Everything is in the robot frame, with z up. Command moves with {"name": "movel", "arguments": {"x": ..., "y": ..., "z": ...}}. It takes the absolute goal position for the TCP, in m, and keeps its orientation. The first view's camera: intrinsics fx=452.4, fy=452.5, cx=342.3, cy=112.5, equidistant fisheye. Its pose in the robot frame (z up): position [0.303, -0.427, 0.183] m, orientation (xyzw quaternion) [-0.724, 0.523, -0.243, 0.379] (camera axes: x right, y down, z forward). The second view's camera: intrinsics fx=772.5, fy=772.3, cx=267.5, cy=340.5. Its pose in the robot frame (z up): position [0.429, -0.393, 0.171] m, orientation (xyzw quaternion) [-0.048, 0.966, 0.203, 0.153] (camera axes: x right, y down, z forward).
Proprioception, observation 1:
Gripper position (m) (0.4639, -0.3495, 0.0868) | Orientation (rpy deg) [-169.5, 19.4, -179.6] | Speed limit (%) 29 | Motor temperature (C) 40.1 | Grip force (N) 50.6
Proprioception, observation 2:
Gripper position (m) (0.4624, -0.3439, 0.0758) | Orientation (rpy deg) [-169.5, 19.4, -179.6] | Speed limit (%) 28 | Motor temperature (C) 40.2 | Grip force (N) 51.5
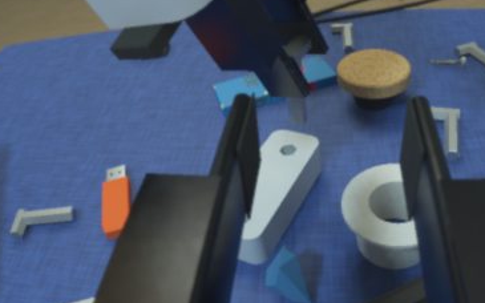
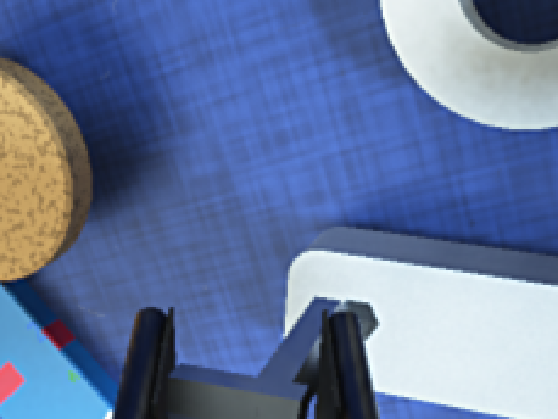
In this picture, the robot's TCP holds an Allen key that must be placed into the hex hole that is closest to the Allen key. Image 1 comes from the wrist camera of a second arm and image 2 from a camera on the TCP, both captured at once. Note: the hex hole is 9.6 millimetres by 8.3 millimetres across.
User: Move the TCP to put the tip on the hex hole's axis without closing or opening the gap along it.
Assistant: {"name": "movel", "arguments": {"x": 0.4607, "y": -0.3365, "z": 0.0758}}
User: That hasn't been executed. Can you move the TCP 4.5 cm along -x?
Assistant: {"name": "movel", "arguments": {"x": 0.4174, "y": -0.3439, "z": 0.0758}}
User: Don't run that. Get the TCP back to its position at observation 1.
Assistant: {"name": "movel", "arguments": {"x": 0.4639, "y": -0.3495, "z": 0.0868}}
